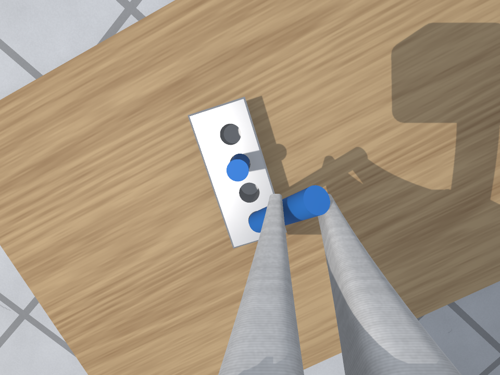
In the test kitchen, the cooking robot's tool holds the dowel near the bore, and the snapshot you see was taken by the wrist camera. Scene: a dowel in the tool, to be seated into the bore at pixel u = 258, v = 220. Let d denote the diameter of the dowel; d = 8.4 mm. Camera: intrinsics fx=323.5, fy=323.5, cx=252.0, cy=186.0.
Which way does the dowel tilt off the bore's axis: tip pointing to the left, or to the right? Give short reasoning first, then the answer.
Tip at (258, 222)
30 mm back along its center line: (294, 208)
If it were straight, that would be at (260, 249)
The difference has a component of 34.4 px to the right
At about 3.27 px/mm, that's 34.4 / 3.27 = 10.5 mm
Its tail end leans asin(10.5 / 30) = 20° that way, so its tip points to the left
=> left

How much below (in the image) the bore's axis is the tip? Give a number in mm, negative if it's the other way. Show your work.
Tip at (258, 222), bore at (258, 220)
Gap along the axis ≈ 21.6 mm
Pushed straight in, it lands at (257, 208)
Its miss has a component of 11.6 px toward the top of the picture
Scale that way ≈ 2.1 px/mm
Offset = 11.6 / 2.1 = 5.5 mm
=> -5.5

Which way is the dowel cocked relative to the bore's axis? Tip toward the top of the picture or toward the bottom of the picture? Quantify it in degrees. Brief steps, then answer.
Tip at (258, 222)
30 mm back along its center line: (294, 208)
If it were straight, that would be at (260, 249)
The difference has a component of 36.5 px toward the top of the picture
At about 3.15 px/mm, that's 36.5 / 3.15 = 11.6 mm
Its tail end leans asin(11.6 / 30) = 23° that way, so its tip points toward the bottom of the picture
=> down, 23°
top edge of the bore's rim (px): (258, 210)
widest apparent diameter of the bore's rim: 20 px
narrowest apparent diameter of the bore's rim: 19 px
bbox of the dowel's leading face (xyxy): [248, 211, 268, 232]
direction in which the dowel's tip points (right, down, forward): [-0.35, 0.24, 0.91]
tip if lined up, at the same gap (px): (259, 235)
